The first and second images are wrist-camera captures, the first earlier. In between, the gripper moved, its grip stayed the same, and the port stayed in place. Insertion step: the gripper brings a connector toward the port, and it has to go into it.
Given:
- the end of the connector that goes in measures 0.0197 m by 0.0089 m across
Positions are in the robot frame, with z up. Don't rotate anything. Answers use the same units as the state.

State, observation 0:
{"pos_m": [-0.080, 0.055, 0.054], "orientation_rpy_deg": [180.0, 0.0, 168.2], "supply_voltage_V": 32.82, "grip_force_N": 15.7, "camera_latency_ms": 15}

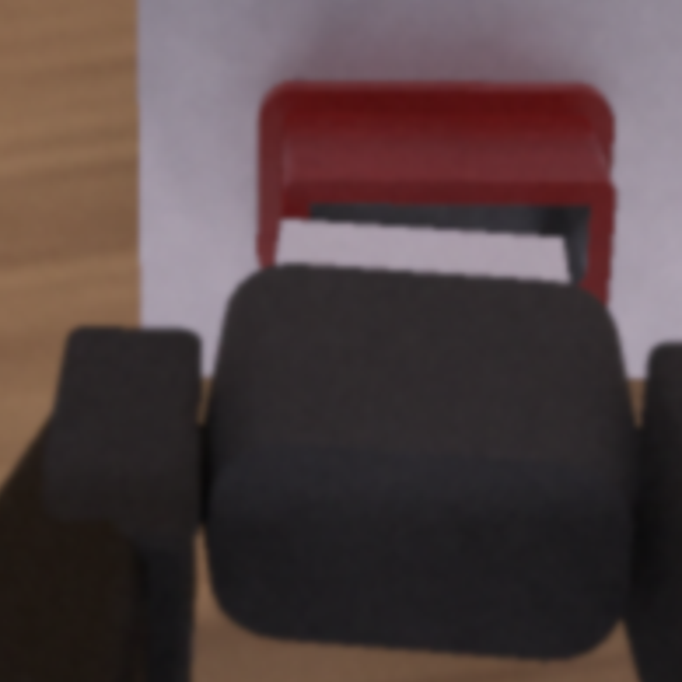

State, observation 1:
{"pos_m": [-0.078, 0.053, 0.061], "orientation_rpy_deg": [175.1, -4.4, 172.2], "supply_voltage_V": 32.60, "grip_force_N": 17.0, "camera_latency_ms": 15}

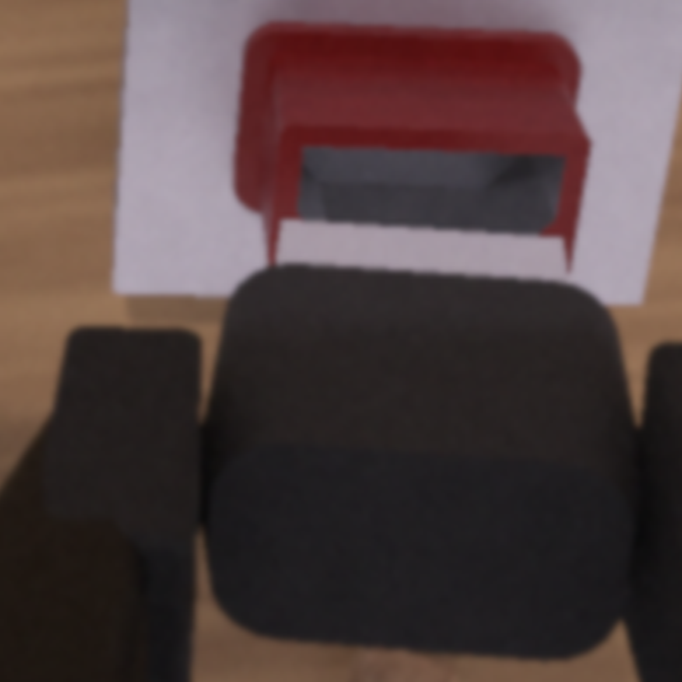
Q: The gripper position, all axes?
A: [-0.078, 0.053, 0.061]
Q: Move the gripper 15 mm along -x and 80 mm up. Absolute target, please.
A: [-0.093, 0.053, 0.141]
